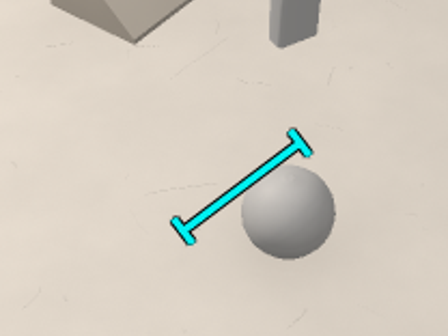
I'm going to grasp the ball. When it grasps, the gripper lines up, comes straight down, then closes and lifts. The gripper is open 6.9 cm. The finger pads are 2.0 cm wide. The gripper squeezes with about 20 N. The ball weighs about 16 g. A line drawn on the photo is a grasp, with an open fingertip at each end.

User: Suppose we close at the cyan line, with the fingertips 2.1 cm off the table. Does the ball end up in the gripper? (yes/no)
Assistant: no
